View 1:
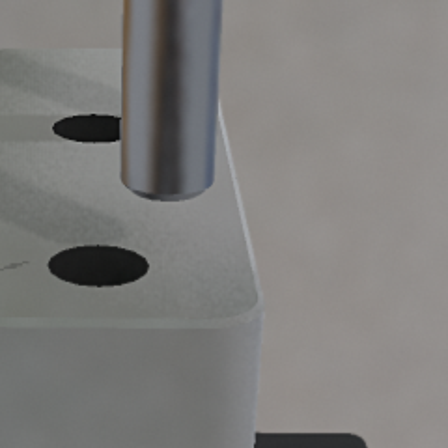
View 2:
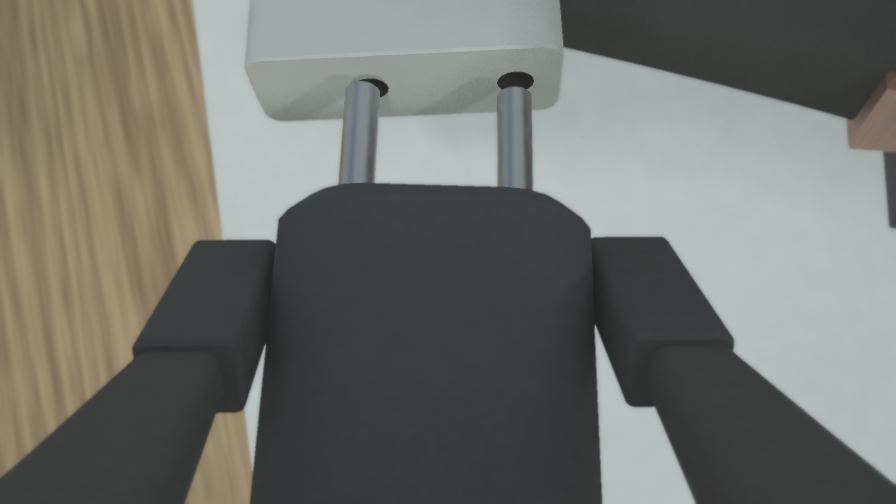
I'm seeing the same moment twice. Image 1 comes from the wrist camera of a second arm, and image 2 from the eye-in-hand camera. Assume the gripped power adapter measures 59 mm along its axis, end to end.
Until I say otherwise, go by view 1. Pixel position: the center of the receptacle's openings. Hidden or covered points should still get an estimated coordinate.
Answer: [96, 190]
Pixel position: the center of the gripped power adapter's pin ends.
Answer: [172, 127]
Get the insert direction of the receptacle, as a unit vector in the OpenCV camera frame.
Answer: [-0.01, 0.86, 0.52]
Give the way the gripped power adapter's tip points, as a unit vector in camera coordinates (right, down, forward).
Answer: [0.00, 0.88, 0.48]
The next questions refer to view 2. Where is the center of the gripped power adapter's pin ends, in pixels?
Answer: [438, 90]
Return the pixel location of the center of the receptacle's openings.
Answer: [442, 85]
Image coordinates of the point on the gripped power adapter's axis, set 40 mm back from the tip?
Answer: [429, 406]
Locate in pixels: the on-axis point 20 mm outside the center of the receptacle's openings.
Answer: [445, 224]
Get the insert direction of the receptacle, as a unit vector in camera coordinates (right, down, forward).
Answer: [-0.02, -0.92, 0.39]
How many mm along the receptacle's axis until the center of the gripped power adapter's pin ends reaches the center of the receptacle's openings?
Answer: 3.3 mm
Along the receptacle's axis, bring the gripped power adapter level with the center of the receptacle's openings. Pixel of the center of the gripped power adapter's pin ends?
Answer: [438, 68]
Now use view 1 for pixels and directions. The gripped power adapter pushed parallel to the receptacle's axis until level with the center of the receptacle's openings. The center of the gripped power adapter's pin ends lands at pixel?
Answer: [169, 188]
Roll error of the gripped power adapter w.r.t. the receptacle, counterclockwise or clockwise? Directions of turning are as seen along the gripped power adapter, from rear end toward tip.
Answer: clockwise
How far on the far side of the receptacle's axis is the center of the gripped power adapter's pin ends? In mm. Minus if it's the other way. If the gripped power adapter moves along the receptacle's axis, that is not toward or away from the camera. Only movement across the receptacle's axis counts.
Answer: 0.5
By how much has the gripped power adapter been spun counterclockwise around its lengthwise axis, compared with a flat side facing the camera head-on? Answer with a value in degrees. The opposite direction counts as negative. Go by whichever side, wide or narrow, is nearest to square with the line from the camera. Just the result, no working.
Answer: -1
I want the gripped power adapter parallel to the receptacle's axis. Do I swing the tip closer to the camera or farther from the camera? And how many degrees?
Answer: farther, 2°
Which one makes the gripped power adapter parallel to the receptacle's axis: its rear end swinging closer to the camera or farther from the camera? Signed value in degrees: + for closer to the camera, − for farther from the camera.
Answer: 2
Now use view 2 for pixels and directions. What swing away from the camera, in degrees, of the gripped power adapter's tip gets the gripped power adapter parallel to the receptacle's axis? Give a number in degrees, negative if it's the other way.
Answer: 0
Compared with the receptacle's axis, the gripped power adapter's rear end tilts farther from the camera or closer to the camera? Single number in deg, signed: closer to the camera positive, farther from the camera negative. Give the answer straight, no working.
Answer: 0
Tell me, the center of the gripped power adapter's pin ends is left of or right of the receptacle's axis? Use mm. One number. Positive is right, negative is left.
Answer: -0.5
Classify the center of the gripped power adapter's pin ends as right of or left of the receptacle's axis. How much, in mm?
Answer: left, 0.5 mm
